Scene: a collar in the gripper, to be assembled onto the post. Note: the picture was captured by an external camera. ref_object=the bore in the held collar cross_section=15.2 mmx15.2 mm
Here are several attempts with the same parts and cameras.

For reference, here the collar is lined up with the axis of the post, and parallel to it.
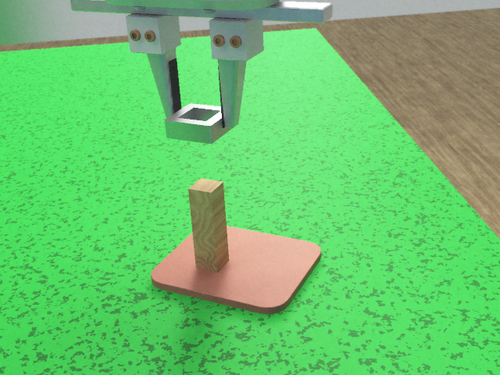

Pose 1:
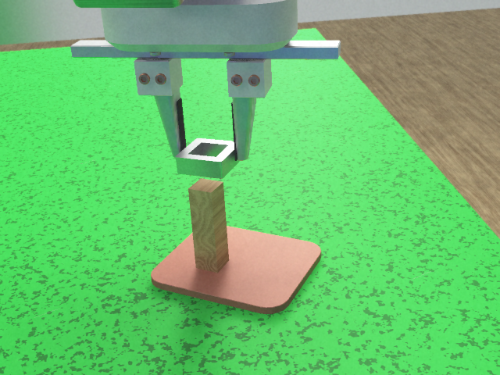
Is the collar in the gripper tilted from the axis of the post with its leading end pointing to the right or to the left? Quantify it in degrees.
1 degree right
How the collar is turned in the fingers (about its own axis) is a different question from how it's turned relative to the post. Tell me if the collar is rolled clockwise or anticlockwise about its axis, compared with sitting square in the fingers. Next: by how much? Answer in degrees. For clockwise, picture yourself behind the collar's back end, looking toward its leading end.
10 degrees clockwise
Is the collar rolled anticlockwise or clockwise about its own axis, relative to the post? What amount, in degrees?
3 degrees anticlockwise
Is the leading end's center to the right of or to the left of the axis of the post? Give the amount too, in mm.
3.0 mm right
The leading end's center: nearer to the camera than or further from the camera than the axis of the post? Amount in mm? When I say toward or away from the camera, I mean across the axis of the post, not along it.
5.0 mm further
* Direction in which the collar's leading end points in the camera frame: [0.07, 0.90, 0.44]

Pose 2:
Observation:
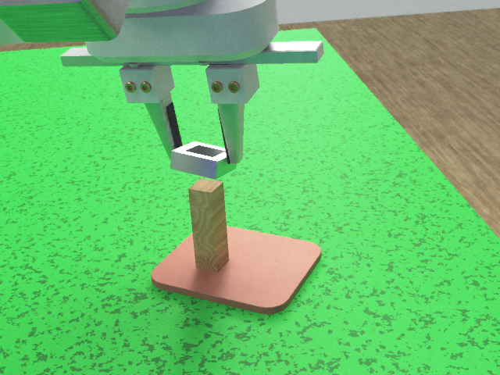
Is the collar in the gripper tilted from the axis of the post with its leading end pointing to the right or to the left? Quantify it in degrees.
10 degrees left
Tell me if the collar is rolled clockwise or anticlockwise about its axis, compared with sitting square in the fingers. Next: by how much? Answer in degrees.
1 degree clockwise
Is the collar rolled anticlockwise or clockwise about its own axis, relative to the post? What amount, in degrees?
2 degrees anticlockwise
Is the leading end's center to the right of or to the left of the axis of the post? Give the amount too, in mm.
0.3 mm left
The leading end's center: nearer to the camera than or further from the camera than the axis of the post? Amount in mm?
0.2 mm further
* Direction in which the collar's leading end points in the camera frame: [-0.11, 0.95, 0.30]

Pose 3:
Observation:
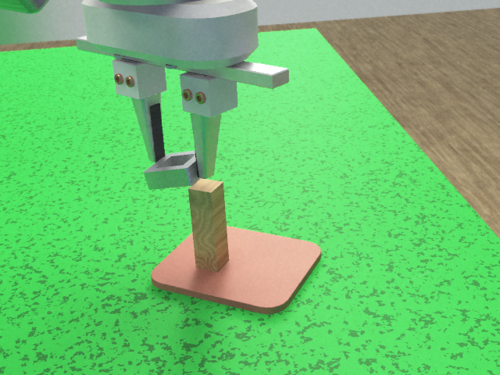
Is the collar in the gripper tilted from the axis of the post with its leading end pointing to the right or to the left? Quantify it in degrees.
11 degrees right
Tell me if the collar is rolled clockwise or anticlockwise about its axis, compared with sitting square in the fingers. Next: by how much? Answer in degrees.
19 degrees anticlockwise
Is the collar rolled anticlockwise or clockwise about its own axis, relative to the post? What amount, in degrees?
3 degrees anticlockwise
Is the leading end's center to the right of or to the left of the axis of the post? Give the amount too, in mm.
11.2 mm left
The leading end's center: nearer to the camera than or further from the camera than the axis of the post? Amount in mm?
3.9 mm nearer
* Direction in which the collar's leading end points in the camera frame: [0.24, 0.91, 0.33]

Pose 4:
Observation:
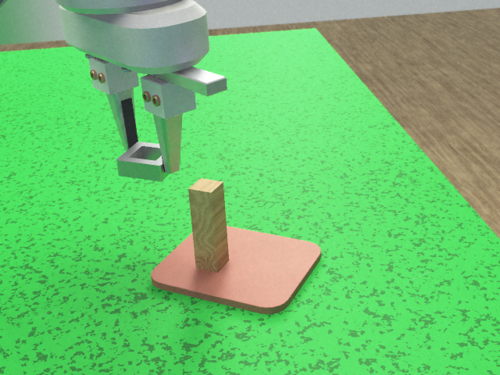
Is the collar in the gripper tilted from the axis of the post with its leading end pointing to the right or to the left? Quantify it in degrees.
2 degrees left
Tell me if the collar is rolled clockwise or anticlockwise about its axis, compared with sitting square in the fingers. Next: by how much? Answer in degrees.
31 degrees anticlockwise
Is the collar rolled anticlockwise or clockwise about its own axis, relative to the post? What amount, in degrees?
7 degrees anticlockwise
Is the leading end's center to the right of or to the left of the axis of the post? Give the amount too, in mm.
27.0 mm left
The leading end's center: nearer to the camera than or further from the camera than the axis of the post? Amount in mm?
22.0 mm further
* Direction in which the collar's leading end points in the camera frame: [0.02, 0.89, 0.45]

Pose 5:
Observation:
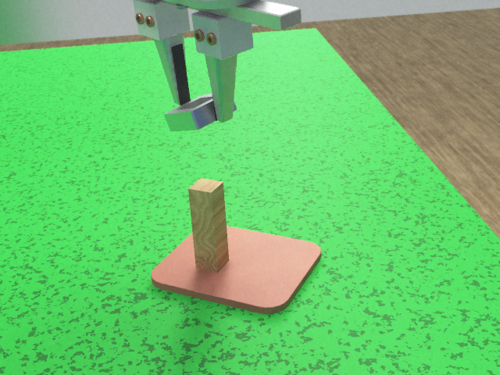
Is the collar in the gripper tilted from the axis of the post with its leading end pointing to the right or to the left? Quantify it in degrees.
16 degrees right
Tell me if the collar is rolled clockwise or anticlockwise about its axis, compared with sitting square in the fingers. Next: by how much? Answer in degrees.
1 degree anticlockwise
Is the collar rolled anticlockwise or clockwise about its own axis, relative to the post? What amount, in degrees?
23 degrees clockwise
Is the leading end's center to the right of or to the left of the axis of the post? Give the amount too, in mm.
1.6 mm right
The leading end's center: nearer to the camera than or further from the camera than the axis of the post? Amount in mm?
0.9 mm nearer
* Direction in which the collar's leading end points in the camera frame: [0.33, 0.90, 0.29]

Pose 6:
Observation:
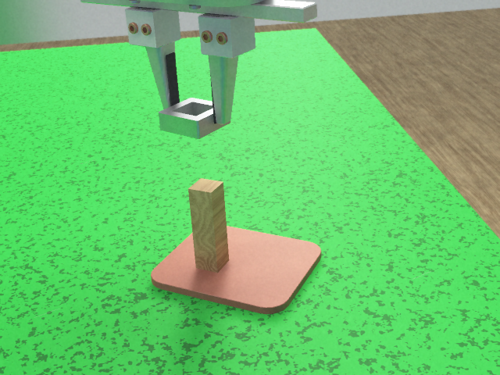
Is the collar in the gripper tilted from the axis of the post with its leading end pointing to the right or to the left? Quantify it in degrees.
0 degrees
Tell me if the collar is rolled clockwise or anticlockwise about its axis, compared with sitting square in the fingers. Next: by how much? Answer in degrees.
1 degree clockwise
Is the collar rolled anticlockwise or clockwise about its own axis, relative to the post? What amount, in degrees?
10 degrees clockwise
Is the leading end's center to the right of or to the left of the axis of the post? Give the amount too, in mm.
2.4 mm left
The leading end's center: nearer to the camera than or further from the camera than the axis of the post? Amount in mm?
3.9 mm further
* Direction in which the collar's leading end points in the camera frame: [0.05, 0.90, 0.43]

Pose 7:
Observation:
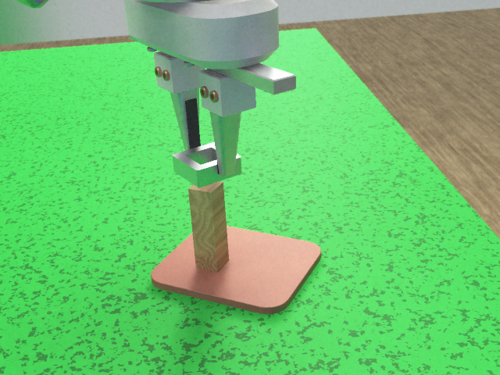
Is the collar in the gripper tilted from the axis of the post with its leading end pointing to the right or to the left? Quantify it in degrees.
0 degrees
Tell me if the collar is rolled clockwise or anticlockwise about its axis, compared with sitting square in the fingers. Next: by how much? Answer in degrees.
0 degrees
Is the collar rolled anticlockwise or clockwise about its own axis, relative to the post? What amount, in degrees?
30 degrees clockwise
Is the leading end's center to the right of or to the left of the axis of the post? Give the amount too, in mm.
1.4 mm right
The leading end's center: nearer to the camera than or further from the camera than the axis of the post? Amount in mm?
1.9 mm nearer
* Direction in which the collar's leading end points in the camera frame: [0.05, 0.90, 0.43]
